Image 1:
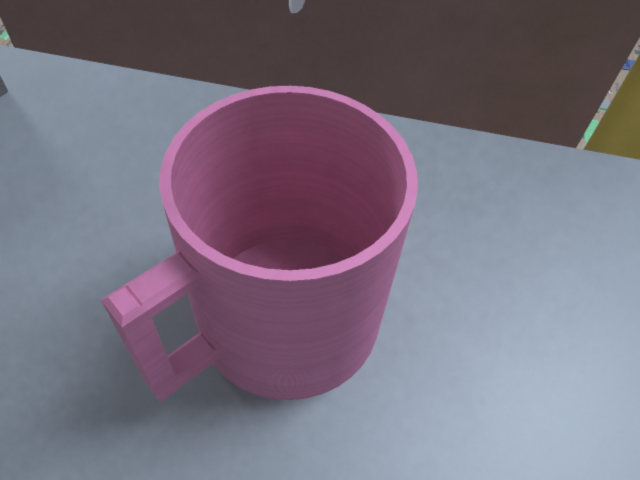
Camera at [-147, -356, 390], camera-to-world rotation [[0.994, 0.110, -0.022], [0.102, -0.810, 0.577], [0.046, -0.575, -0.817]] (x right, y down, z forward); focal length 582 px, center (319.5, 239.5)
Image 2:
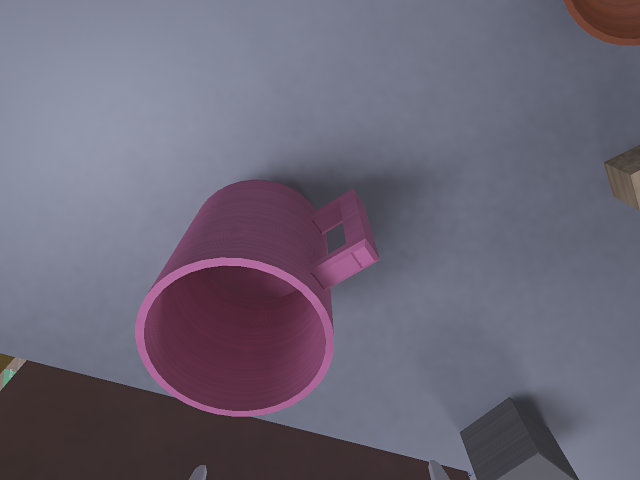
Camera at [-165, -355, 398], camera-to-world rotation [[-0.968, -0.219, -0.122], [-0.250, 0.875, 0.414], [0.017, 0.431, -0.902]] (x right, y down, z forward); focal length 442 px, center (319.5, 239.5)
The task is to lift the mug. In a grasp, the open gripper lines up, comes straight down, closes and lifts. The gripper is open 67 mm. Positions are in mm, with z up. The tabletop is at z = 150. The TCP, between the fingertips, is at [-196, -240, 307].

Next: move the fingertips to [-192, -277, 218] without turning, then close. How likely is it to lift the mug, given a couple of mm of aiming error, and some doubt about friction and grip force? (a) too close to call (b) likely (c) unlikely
c

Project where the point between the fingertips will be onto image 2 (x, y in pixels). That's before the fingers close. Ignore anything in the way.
[327, 232]

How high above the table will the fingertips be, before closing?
68 mm

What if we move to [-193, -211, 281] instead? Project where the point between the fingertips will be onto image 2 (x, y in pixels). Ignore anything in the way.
[290, 454]

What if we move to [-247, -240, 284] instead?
[452, 431]
